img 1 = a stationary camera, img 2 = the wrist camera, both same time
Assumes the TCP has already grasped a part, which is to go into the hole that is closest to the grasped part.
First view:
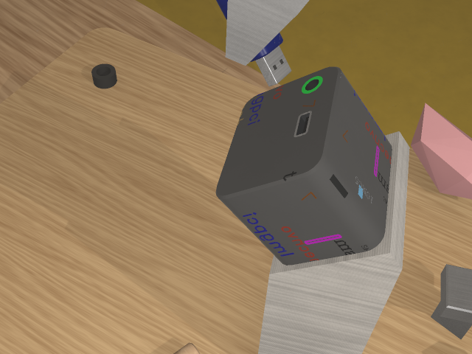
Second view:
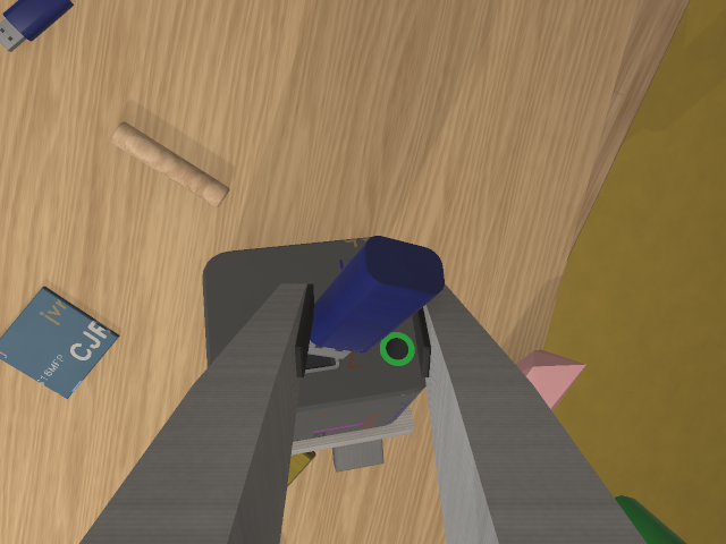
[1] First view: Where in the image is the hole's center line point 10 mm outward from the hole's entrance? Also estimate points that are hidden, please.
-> [290, 107]
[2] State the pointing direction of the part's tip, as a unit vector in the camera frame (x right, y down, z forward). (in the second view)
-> [-0.42, 0.47, 0.78]
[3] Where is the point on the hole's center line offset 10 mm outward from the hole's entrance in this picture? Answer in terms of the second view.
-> [315, 350]
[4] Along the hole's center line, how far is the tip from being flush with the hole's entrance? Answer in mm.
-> 24 mm
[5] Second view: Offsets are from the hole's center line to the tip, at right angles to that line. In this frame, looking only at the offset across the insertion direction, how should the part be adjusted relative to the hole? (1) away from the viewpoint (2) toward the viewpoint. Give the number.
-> 1
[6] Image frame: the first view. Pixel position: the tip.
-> [280, 78]
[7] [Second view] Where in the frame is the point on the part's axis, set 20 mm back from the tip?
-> [353, 315]
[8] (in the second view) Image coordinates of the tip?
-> [321, 347]
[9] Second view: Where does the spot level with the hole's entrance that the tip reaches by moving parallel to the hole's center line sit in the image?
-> [317, 374]
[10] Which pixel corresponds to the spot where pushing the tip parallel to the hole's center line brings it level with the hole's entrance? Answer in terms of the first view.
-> [311, 120]
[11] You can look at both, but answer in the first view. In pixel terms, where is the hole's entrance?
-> [303, 124]
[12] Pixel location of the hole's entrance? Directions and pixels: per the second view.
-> [314, 360]
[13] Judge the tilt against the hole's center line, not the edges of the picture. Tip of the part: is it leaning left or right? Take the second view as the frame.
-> Left.
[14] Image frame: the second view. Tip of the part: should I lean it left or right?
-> Right.
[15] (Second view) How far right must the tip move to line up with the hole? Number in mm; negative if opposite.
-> -1
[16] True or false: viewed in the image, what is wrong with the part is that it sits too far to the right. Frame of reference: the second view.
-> True
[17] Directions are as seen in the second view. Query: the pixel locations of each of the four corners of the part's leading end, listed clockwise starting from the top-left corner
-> [298, 335], [343, 343], [343, 359], [298, 352]
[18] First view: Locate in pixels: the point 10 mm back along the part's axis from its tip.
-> [268, 56]
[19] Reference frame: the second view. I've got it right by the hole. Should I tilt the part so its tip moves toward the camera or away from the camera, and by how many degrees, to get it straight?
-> Tip away from the camera, 5°
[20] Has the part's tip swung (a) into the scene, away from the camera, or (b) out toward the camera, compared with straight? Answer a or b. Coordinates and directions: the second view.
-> b
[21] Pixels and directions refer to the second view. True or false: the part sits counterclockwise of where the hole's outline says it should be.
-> False.
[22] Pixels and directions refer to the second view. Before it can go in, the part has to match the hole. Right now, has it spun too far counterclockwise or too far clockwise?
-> clockwise
